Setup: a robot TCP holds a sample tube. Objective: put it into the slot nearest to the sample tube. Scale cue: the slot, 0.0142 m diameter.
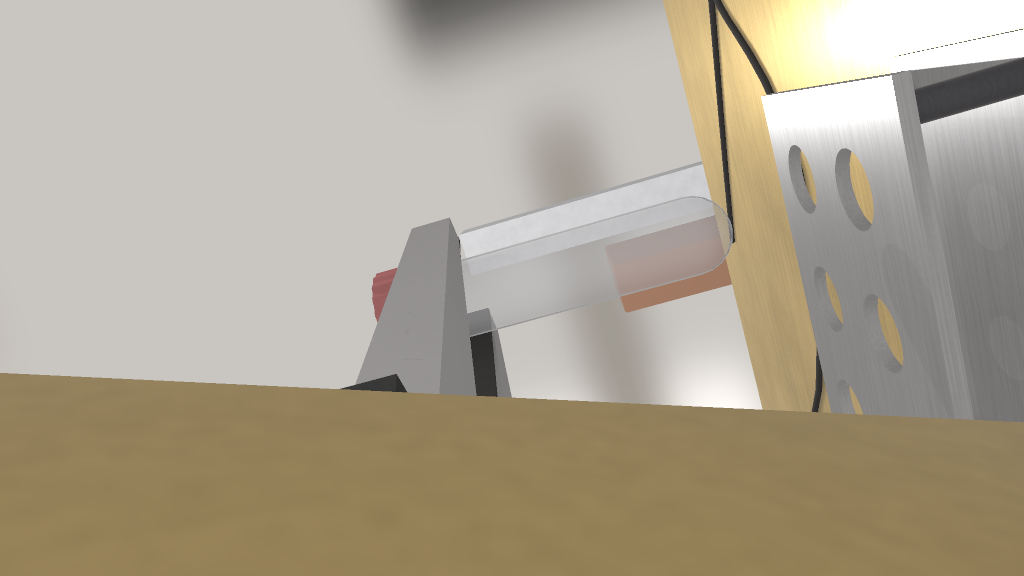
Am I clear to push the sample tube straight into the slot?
Yes. It's lined up and straight, so slide it straight in.
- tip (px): (730, 225)
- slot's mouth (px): (853, 190)
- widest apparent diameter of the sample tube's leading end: 16 px
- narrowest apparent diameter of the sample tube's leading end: 3 px
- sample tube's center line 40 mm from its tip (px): (502, 288)
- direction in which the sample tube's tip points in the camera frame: [0.96, -0.26, -0.12]
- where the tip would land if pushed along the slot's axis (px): (853, 190)
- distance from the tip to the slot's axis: 0.2 mm
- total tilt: 0 degrees
